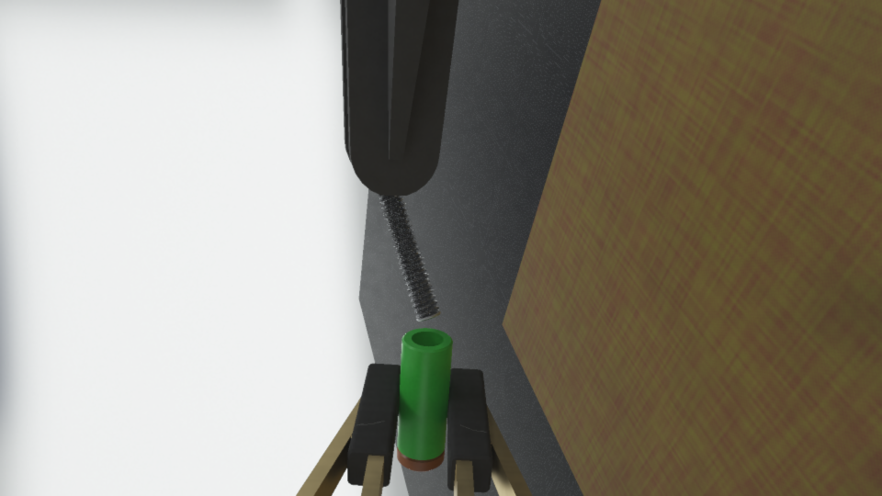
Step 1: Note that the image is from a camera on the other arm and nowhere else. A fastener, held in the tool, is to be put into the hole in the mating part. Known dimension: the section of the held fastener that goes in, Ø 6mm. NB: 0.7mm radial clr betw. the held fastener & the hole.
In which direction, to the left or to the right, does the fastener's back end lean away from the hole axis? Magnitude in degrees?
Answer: left, 21°

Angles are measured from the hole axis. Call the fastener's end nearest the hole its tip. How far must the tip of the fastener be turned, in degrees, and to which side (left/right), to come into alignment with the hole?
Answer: 21 degrees, left

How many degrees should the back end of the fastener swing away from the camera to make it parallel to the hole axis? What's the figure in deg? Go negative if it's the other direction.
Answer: -15

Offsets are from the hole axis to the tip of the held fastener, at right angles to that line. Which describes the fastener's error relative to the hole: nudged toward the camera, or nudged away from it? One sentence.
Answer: It's nudged away from the camera.

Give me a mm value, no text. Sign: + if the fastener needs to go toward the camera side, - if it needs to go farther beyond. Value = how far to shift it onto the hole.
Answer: 3.5
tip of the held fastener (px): (429, 317)
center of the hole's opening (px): (427, 338)
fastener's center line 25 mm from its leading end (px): (395, 213)
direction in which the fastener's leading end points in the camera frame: [0.30, 0.95, 0.06]
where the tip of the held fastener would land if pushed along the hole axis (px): (428, 331)
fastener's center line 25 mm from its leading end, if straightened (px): (435, 212)
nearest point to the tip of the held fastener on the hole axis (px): (428, 324)
